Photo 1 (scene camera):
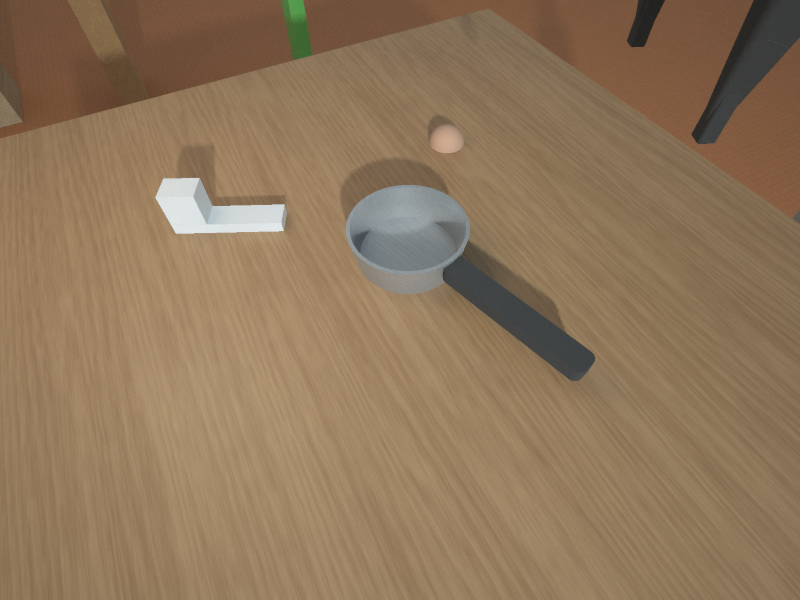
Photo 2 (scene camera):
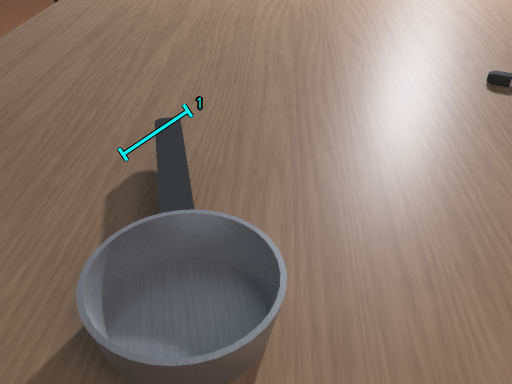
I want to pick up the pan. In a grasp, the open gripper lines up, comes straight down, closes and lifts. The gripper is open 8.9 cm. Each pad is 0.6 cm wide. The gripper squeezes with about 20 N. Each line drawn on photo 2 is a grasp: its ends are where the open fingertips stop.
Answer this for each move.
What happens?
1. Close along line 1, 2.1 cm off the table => It slips out as the fingers close.
